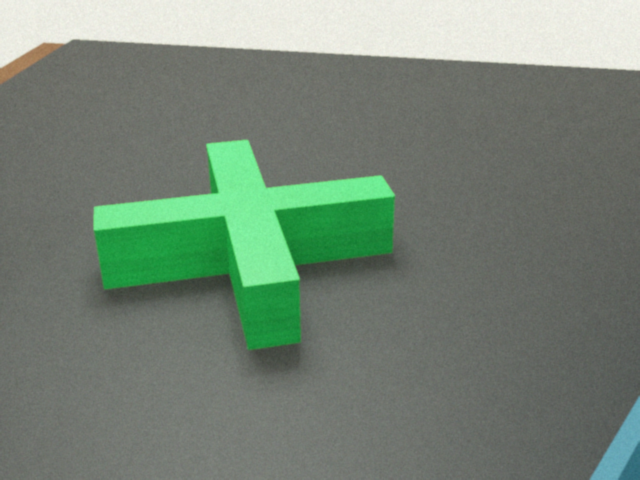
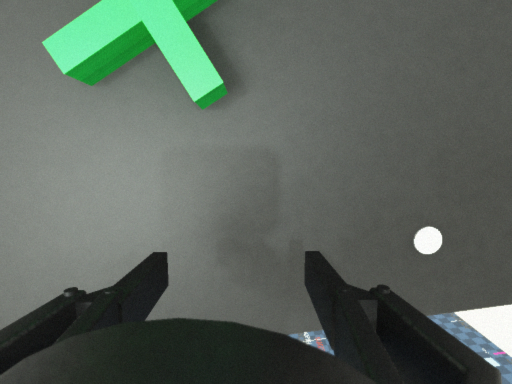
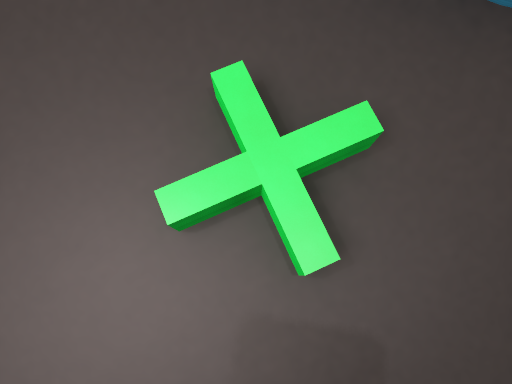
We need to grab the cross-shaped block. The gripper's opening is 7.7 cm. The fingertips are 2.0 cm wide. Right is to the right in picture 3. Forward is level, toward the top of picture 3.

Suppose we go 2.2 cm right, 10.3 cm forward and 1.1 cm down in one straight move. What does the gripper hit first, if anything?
Nothing
